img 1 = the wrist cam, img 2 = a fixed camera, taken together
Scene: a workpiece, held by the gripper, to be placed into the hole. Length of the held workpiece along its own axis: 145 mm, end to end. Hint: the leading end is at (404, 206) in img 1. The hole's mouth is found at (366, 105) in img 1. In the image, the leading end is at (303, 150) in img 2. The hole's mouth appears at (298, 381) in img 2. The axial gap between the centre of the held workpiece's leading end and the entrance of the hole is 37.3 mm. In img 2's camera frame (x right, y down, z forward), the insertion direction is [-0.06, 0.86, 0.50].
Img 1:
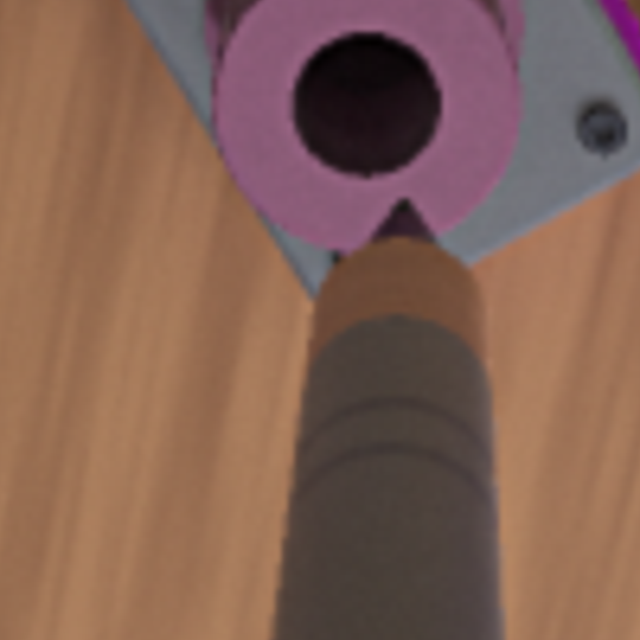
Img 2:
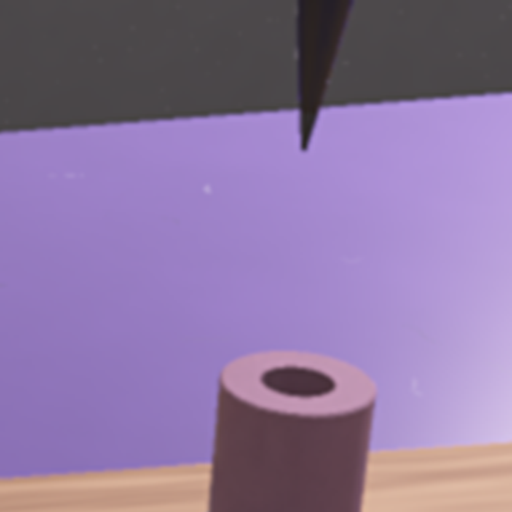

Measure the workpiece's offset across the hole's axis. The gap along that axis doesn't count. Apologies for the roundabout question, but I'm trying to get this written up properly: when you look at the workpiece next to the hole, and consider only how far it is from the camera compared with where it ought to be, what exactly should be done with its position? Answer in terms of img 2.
Move it closer to the camera
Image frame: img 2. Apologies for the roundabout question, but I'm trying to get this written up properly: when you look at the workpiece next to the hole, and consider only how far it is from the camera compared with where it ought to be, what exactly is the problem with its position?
It's too far from the camera
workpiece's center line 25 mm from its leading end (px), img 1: (400, 326)
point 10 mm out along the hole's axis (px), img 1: (366, 135)
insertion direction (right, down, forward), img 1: [0.00, -0.30, 0.95]
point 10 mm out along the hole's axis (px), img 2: (304, 323)
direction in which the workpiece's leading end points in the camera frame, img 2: [-0.09, 0.85, 0.52]
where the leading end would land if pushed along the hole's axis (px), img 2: (280, 377)
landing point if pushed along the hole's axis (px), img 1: (396, 82)
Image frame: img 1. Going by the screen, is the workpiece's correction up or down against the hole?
The correction is down on the screen.
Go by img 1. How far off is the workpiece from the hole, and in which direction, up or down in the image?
1.8 mm up
